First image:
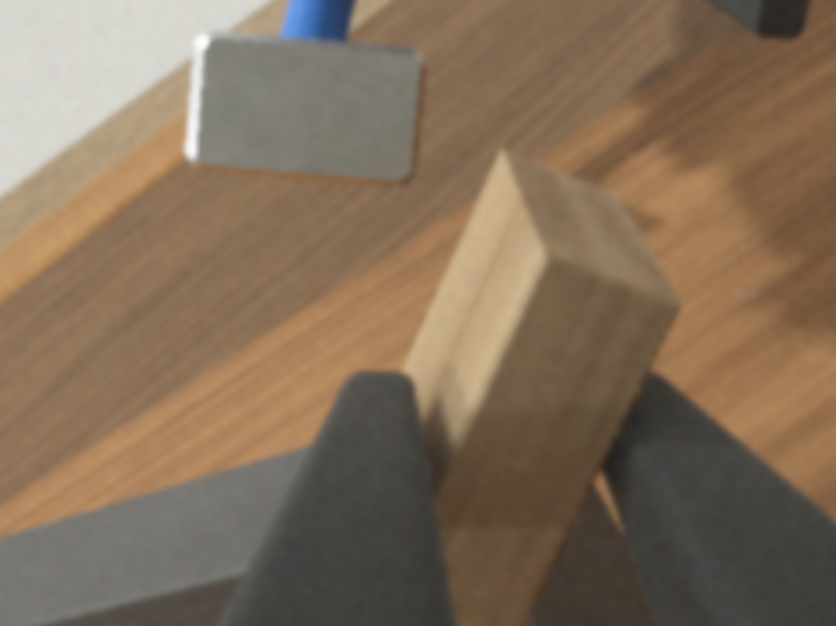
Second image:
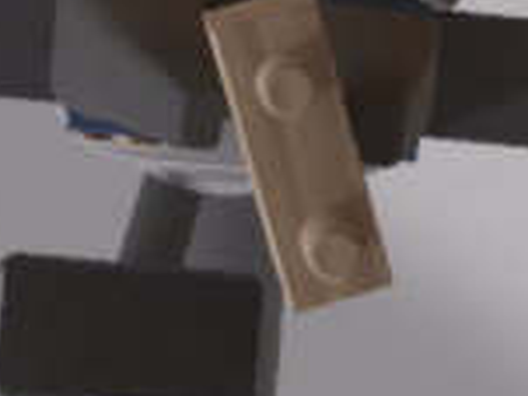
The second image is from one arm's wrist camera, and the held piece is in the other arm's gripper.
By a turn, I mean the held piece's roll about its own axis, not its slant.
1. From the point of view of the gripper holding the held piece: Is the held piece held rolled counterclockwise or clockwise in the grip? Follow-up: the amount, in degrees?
Clockwise, 22 degrees

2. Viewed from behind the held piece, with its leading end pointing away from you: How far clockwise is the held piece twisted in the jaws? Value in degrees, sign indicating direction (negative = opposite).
22
